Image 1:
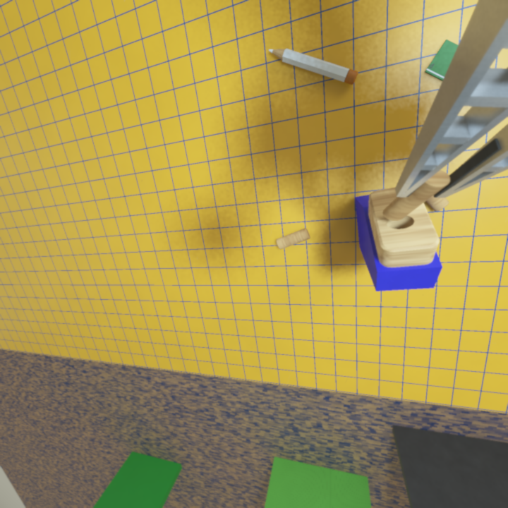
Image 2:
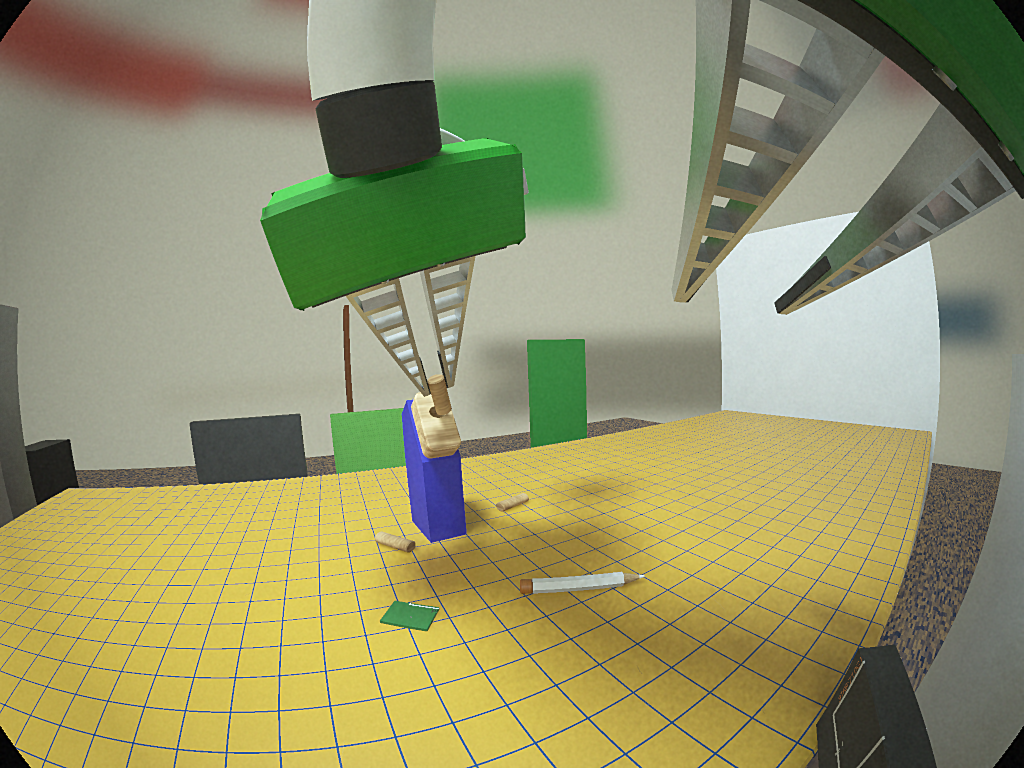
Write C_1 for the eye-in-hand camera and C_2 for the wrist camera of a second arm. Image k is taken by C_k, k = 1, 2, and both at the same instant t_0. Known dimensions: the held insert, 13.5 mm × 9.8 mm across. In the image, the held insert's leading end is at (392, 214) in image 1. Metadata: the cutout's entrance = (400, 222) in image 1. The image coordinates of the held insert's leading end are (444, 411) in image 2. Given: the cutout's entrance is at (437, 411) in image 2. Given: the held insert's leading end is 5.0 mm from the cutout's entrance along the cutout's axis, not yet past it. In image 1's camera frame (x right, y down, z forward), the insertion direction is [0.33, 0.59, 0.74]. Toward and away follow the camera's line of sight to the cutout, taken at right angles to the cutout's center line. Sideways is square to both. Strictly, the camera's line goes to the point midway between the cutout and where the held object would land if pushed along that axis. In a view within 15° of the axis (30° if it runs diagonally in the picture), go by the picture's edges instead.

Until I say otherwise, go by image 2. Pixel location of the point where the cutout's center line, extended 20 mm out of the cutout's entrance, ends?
(444, 399)

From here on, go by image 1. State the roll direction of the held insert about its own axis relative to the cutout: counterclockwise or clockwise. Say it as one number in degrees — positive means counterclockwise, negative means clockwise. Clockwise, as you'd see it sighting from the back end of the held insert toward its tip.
3

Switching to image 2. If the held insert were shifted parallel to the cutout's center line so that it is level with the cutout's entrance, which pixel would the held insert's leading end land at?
(442, 413)

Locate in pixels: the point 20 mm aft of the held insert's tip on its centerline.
(439, 394)

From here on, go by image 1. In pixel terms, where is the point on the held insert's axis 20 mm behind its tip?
(413, 197)

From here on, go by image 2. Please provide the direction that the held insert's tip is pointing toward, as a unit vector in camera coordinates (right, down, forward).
[0.06, 0.71, 0.70]

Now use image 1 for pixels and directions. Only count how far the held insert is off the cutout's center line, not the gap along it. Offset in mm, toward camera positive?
-1 mm

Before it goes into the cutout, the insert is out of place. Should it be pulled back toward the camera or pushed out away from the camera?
Pulled back

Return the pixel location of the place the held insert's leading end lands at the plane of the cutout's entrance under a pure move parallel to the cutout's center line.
(392, 220)

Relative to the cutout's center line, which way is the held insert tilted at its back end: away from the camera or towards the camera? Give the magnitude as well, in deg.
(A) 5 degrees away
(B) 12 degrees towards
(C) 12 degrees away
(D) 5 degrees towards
B

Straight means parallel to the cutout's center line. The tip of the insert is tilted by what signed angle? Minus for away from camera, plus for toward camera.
-12°

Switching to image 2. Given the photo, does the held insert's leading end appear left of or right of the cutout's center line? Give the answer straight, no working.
Right
